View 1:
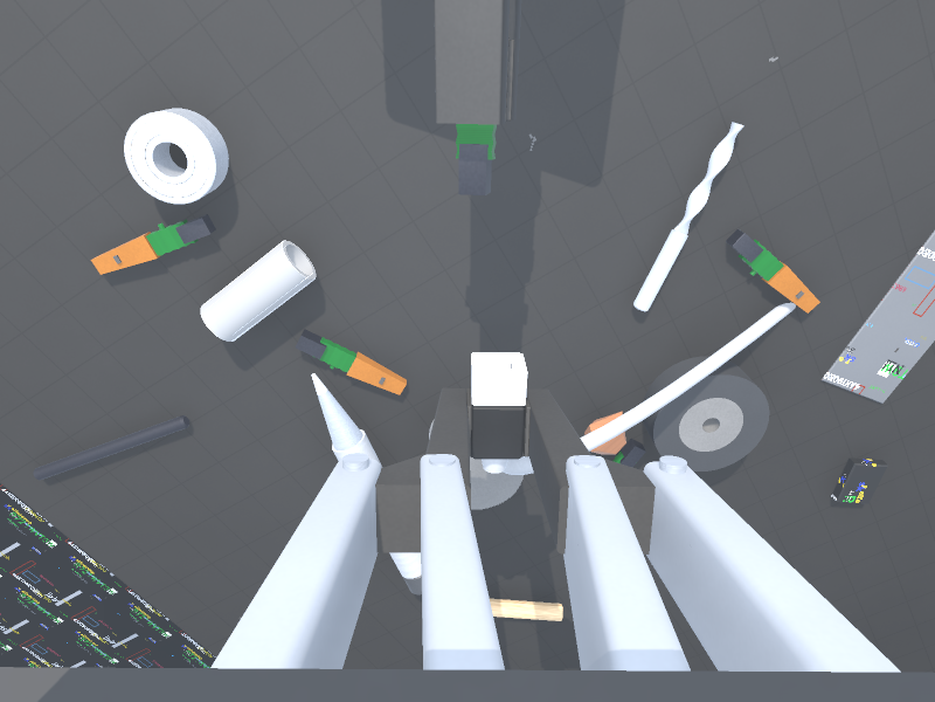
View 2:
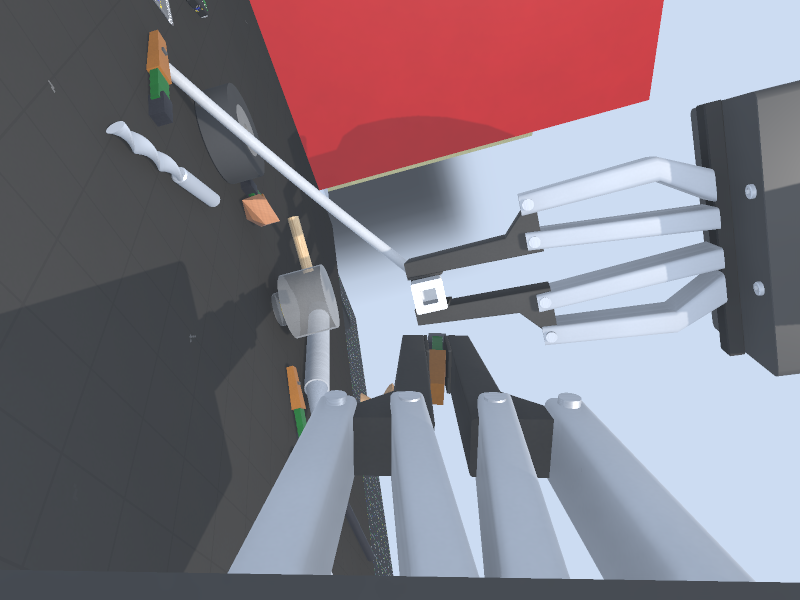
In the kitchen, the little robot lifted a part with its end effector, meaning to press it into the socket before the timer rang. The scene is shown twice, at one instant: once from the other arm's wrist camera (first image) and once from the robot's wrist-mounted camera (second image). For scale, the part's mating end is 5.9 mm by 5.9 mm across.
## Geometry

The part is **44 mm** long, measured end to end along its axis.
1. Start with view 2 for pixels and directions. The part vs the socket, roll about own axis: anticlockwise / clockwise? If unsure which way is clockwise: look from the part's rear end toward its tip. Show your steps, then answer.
Across its tip, its midline runs from [428, 341] to [445, 341]
Matched to the socket, that would run from [428, 342] to [445, 339]
So it's rolled about 14° clockwise
Answer: Clockwise
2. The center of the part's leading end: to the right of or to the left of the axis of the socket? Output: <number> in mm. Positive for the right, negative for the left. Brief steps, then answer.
Tip at [436, 341], socket at [429, 296]
Gap along the axis ≈ 40.3 mm
Pushed straight in, it lands at [432, 312]
Its miss has a component of 3.8 px to the right
Scale that way ≈ 2.42 px/mm
Offset = 3.8 / 2.42 = 1.6 mm
Answer: 1.6
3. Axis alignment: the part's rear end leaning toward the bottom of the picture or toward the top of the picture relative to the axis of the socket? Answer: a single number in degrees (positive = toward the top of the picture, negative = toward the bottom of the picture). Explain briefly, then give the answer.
Tip at [436, 341]
30 mm back along its center line: [436, 373]
If it were straight, that would be at [441, 373]
The difference has a component of 0.5 px toward the bottom of the picture
At about 3.35 px/mm, that's 0.5 / 3.35 = 0.1 mm
Its rear end leans asin(0.1 / 30) = 0° that way
Answer: 0
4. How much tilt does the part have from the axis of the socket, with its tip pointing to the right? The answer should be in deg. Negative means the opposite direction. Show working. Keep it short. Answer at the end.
Tip at [436, 341]
30 mm back along its center line: [436, 373]
If it were straight, that would be at [441, 373]
The difference has a component of 4.5 px to the left
At about 3.56 px/mm, that's 4.5 / 3.56 = 1.3 mm
Its rear end leans asin(1.3 / 30) = 2° that way, so its tip points to the right
Answer: 2
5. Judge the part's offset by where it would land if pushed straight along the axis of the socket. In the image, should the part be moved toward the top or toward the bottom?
Top
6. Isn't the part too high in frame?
No
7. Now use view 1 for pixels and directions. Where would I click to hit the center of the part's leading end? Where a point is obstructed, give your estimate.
[474, 193]
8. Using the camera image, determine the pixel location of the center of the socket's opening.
[498, 363]
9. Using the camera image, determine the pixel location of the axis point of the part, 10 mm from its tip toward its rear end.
[476, 145]
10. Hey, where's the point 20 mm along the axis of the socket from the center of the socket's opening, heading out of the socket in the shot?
[501, 284]
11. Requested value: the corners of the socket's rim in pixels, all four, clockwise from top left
[485, 357], [510, 358], [512, 368], [486, 368]
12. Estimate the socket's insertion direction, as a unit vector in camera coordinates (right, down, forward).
[-0.01, 0.92, 0.39]
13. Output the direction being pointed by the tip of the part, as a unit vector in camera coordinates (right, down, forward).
[-0.02, 0.93, 0.36]
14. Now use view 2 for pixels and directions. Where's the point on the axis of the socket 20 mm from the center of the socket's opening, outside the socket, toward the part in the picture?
[430, 308]
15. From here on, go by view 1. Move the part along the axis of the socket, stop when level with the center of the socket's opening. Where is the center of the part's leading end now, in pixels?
[471, 362]
